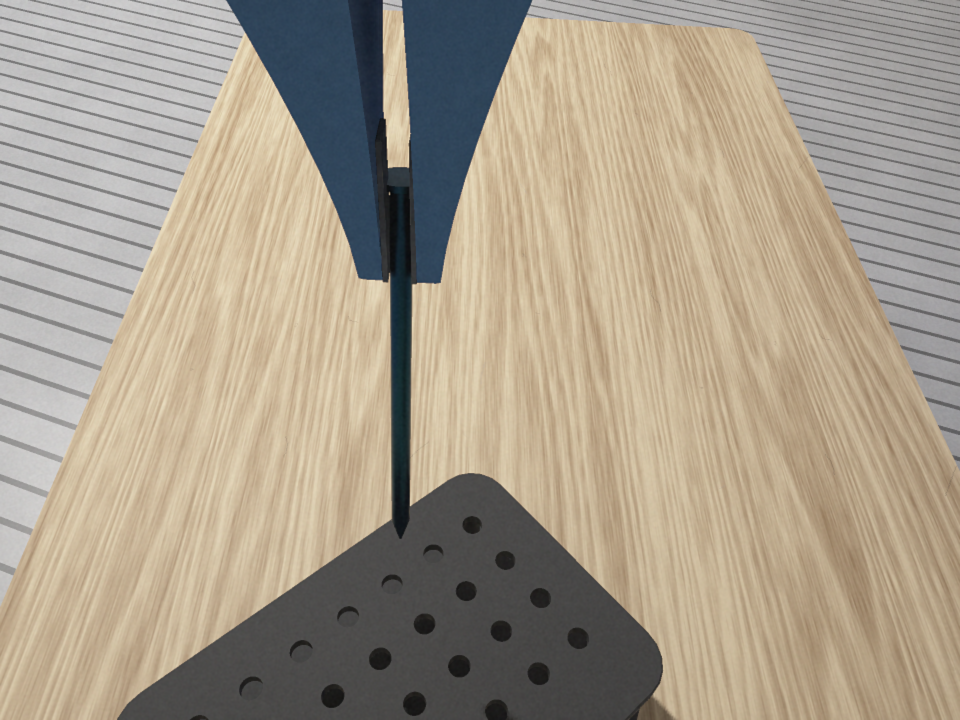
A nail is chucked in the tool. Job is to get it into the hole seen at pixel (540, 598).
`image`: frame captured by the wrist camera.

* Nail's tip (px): (400, 538)
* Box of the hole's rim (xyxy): [530, 588, 551, 608]
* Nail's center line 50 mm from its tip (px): (401, 307)
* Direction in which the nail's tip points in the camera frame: [-0.06, 0.83, 0.56]
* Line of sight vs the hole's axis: 25.4°
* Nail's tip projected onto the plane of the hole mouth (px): (404, 612)

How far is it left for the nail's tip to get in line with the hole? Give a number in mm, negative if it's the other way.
-29.7

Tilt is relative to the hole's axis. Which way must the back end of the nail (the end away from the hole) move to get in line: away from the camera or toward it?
Toward it

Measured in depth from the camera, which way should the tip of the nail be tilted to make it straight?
Away from the camera

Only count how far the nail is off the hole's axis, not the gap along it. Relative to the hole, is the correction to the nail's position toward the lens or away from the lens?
Away from the lens

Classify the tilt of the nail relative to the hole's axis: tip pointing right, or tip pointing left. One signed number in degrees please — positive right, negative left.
0.9
